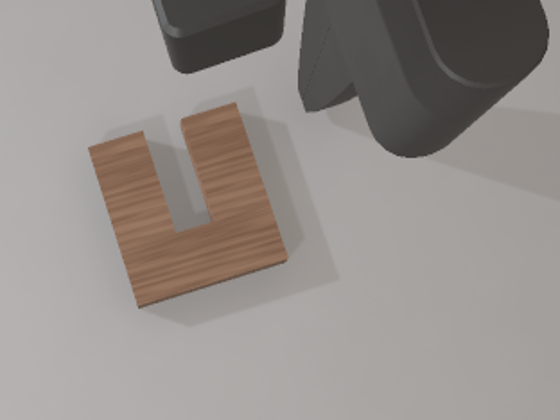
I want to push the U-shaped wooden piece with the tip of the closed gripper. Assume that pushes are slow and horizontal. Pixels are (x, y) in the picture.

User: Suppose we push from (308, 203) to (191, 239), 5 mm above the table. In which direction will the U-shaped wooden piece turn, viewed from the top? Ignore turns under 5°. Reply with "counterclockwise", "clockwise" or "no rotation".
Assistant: clockwise
